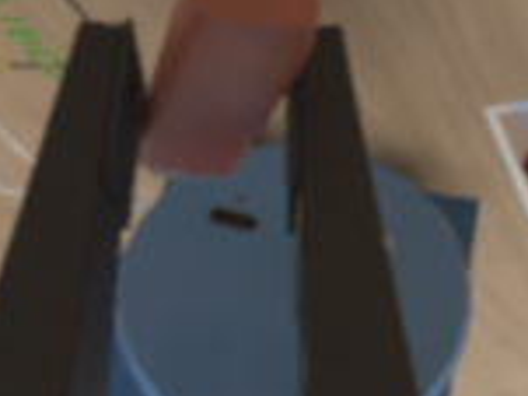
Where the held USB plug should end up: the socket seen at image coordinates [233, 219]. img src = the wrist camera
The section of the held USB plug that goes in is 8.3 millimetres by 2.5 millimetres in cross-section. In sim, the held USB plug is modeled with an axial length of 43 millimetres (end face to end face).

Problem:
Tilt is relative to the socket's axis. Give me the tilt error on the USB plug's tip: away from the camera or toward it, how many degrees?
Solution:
Away from the camera, 7°
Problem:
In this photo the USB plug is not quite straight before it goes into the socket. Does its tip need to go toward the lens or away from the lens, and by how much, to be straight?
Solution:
Toward the lens, 7°
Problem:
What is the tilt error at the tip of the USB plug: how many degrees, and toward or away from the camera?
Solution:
7° away from the camera
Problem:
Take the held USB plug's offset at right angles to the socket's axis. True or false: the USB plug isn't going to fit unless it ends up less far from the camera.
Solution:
False
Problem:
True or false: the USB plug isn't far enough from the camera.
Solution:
True
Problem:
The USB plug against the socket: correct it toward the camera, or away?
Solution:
away
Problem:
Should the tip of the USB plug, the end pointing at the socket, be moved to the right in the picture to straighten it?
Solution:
Yes
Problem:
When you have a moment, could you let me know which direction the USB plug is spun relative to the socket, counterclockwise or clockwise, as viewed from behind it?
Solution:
Counterclockwise
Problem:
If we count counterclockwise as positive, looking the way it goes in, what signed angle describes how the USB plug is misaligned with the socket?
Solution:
15°
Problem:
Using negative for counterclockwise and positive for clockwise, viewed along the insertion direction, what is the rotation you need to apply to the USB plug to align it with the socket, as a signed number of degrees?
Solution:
+15°
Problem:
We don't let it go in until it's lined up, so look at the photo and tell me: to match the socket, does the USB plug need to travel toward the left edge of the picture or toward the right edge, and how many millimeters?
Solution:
Toward the right edge, 7.3 mm
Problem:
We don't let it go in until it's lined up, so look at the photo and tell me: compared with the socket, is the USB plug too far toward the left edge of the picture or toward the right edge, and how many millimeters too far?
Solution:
Toward the left edge, 7.3 mm
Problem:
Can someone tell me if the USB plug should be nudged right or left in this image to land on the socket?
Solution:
It should be nudged right.
